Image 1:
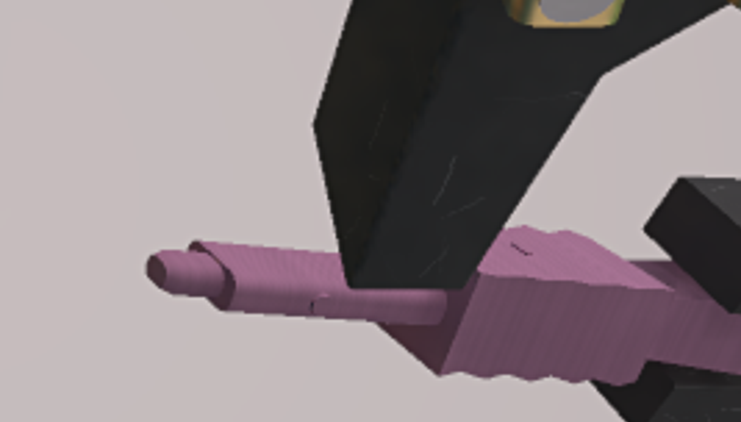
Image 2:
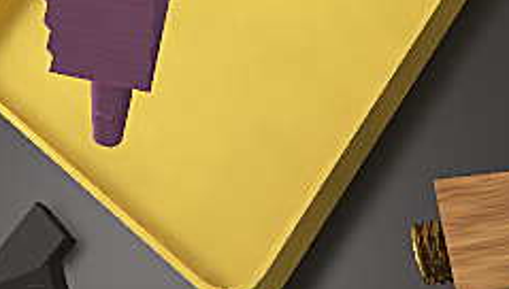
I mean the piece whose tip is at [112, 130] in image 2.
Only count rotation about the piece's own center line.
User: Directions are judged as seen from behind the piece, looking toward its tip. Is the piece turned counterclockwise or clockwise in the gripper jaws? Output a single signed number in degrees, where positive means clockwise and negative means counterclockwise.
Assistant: 12

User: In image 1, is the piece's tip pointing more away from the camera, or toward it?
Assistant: Toward

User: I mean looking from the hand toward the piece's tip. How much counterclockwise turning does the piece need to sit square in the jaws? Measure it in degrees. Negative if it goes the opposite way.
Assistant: 12

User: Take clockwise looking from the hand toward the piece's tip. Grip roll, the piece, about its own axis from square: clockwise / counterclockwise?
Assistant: Clockwise

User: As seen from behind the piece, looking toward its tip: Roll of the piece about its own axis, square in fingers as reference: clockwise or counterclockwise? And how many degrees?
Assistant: 12° clockwise
